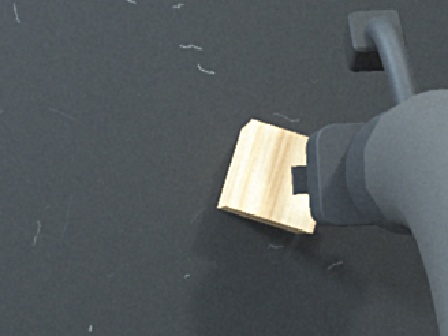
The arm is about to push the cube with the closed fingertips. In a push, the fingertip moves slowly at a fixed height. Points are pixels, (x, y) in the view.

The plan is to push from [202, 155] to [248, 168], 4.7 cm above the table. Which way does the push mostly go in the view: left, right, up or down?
right

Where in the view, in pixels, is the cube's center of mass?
[275, 178]

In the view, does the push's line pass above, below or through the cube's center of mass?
Through it

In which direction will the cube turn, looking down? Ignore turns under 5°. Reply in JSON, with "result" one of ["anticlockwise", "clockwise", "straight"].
{"result": "straight"}
